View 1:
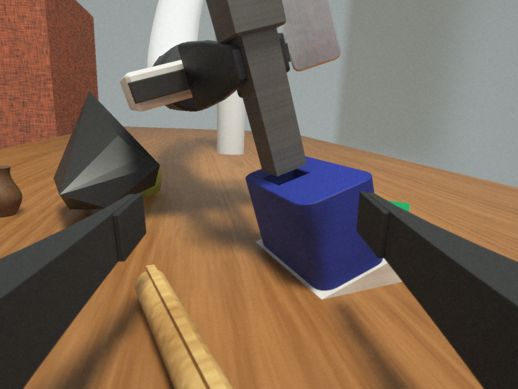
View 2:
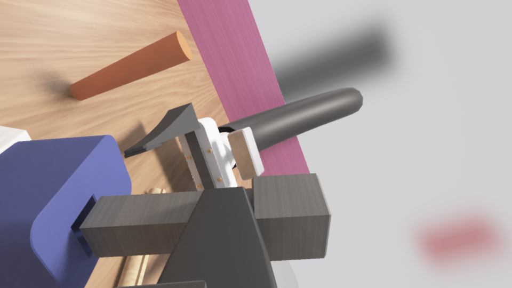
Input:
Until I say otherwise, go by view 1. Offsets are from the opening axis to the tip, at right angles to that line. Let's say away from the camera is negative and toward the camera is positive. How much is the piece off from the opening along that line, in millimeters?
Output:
-2 mm
